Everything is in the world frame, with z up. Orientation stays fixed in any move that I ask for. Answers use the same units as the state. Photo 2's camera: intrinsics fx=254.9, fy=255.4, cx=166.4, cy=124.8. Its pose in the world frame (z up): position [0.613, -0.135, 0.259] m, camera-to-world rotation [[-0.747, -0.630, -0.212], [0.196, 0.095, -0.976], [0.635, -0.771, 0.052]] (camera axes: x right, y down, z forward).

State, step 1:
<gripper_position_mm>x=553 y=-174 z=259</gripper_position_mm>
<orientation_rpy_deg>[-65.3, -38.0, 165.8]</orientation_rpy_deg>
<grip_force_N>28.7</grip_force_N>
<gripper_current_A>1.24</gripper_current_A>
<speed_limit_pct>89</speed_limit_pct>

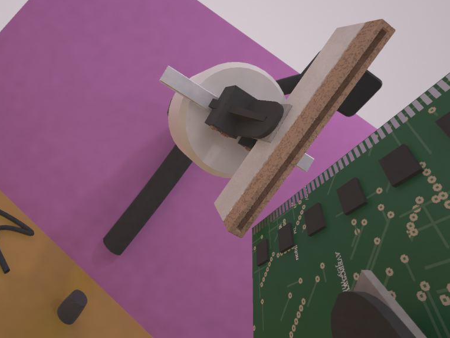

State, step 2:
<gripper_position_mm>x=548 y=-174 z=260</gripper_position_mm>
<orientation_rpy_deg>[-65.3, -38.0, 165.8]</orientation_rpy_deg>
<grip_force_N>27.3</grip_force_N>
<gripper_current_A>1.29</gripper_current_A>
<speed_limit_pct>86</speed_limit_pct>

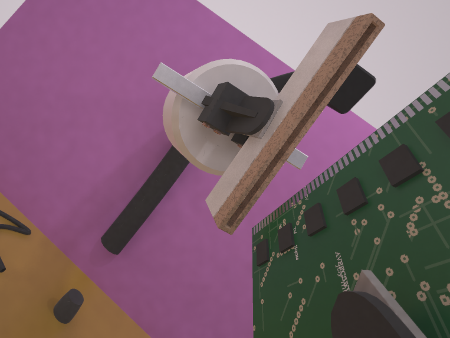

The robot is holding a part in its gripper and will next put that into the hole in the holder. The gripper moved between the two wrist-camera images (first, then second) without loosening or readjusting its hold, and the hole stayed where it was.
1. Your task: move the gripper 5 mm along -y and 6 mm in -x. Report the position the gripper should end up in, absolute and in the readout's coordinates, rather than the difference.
x=542 y=-179 z=260
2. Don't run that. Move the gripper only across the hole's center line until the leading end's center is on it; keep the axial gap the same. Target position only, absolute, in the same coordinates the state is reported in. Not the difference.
x=549 y=-173 z=263
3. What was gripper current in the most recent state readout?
1.29 A
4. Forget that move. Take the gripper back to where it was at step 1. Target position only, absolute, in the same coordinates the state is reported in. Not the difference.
x=553 y=-174 z=259
